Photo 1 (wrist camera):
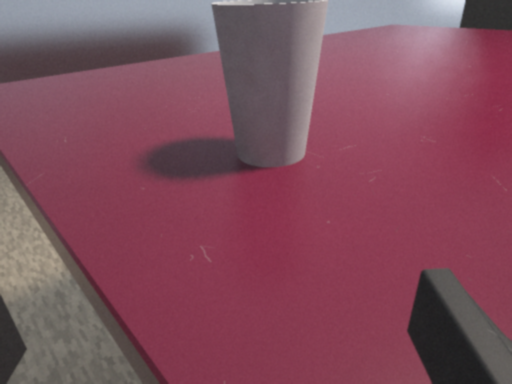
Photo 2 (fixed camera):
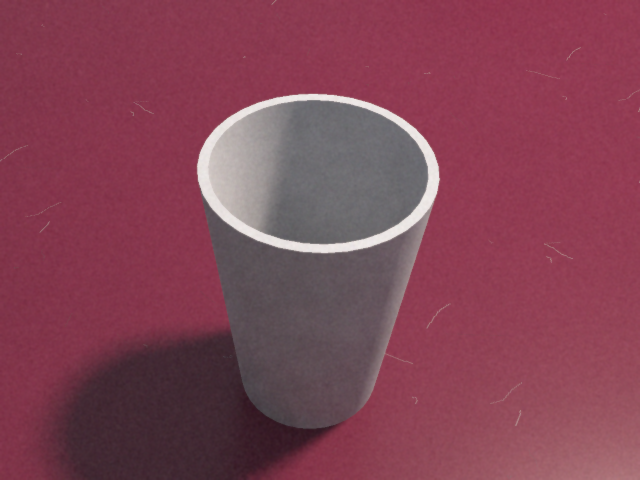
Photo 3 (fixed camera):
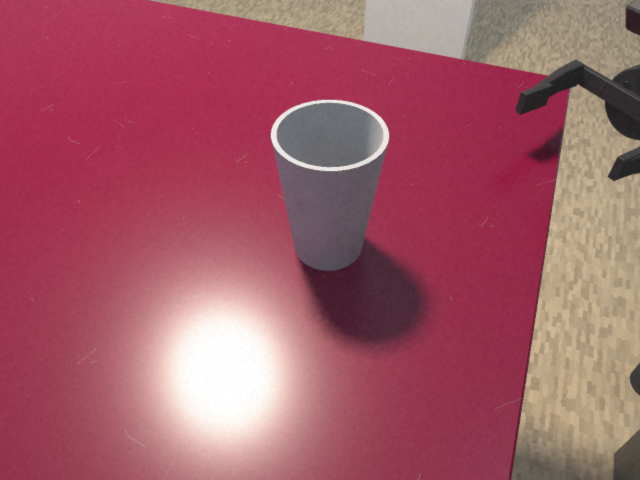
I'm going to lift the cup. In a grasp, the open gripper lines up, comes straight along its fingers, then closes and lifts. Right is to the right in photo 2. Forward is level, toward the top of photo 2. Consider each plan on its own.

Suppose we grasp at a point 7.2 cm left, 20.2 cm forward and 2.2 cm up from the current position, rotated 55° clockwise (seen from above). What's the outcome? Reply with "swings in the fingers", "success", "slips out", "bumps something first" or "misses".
success

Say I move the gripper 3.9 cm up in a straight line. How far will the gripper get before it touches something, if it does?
All the way

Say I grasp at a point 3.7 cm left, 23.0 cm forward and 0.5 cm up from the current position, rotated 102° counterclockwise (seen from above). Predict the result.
The fingers miss it, and close on air.

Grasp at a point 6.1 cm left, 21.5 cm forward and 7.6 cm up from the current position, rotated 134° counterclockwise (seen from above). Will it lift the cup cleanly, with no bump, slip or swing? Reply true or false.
false

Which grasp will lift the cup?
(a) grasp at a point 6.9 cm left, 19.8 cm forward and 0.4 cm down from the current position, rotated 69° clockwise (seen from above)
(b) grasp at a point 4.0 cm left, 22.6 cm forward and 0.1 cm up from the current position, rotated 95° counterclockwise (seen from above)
(a)

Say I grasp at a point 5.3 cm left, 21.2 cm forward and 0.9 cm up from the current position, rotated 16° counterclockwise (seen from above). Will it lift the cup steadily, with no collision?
Yes.
